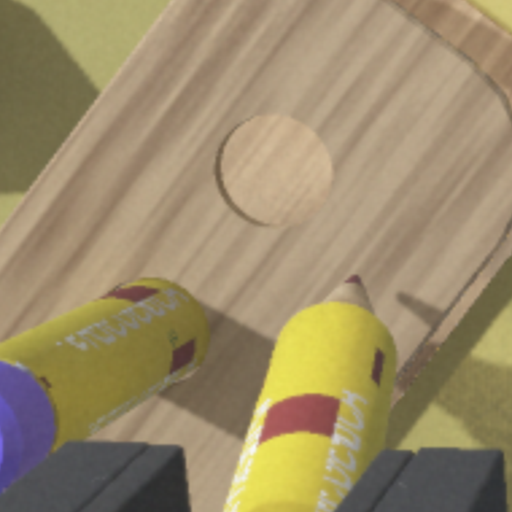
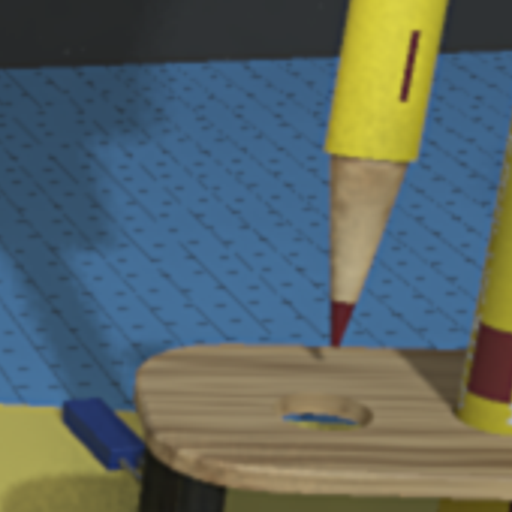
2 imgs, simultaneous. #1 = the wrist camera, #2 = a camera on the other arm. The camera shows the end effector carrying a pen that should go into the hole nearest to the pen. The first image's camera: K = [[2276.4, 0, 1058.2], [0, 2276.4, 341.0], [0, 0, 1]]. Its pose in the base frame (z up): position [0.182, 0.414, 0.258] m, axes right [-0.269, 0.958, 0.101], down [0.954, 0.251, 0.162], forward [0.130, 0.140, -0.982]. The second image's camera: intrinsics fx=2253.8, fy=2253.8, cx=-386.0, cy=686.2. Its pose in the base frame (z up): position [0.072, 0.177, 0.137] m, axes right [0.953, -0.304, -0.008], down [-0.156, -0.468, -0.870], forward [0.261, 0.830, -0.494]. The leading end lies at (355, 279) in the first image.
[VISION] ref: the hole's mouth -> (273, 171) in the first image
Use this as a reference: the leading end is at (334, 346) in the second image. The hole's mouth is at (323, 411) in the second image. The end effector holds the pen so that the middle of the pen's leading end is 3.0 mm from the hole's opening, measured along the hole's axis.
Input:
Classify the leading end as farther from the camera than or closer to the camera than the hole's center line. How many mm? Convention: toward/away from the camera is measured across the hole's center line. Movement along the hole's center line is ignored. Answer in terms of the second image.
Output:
12 mm farther

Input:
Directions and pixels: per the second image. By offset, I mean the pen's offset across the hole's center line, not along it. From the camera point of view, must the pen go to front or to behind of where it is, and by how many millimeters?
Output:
To front, 12 mm

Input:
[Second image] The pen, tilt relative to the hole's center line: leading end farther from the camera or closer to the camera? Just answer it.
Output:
Closer

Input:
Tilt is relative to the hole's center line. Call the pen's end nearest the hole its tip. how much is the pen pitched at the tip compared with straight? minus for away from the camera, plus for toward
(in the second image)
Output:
+12°

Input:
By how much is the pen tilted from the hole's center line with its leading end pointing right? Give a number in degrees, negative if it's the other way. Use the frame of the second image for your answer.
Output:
-1

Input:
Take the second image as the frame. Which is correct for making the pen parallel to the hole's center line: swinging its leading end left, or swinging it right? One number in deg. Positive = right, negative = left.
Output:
1
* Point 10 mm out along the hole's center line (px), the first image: (246, 181)
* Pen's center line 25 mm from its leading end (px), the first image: (332, 374)
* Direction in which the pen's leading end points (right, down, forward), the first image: [-0.21, -0.34, 0.92]
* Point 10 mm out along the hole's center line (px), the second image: (337, 324)
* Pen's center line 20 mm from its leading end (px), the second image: (368, 165)
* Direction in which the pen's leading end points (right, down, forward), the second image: [-0.08, 0.95, 0.31]
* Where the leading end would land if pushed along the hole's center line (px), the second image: (331, 371)
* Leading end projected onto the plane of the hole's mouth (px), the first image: (361, 275)
